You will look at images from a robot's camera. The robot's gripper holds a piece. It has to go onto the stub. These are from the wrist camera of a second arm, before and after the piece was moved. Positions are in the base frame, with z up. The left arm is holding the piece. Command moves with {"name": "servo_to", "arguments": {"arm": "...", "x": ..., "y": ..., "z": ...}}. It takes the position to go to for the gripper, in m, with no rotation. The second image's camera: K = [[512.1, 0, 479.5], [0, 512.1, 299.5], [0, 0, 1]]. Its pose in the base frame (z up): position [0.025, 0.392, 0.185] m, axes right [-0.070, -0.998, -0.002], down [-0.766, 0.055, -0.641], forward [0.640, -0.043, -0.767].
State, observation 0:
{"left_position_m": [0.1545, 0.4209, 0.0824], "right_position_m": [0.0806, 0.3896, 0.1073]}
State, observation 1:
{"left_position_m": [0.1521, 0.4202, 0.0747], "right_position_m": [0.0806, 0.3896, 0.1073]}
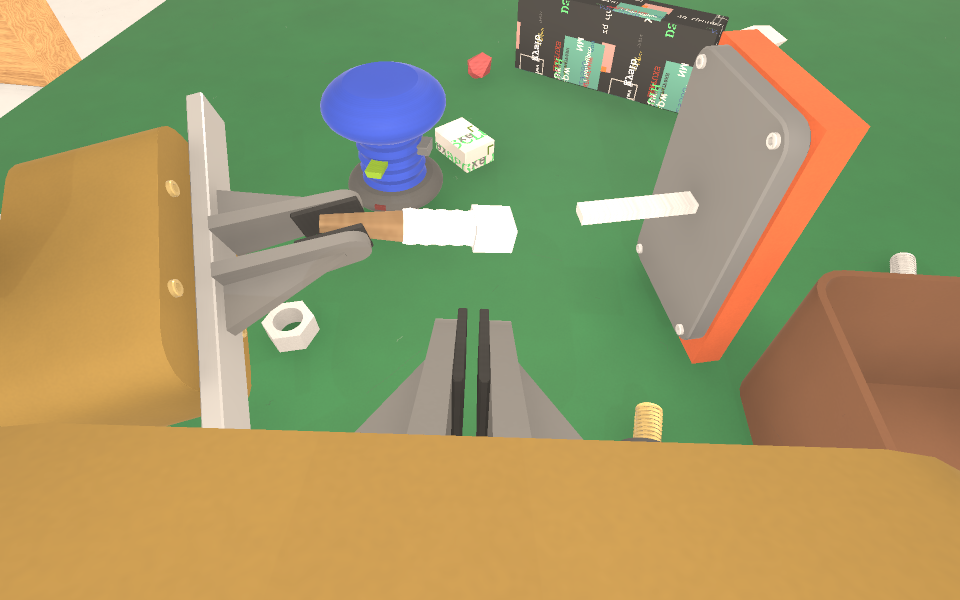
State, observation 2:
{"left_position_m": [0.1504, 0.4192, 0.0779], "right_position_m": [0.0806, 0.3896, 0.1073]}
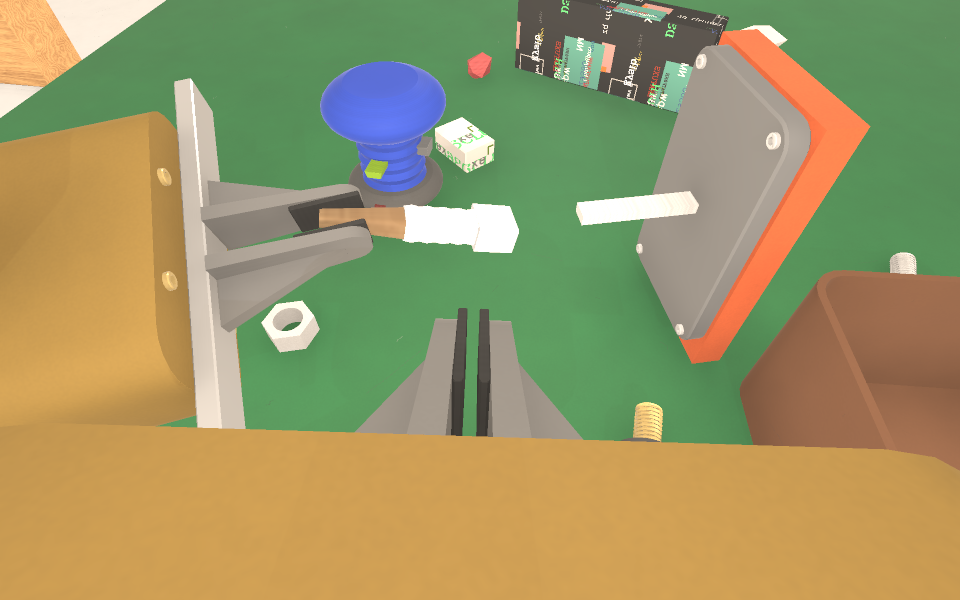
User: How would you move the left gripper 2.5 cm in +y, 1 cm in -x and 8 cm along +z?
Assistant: {"name": "servo_to", "arguments": {"arm": "left", "x": 0.1404, "y": 0.4442, "z": 0.1579}}
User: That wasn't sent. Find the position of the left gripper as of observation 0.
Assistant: [0.1545, 0.4209, 0.0824]
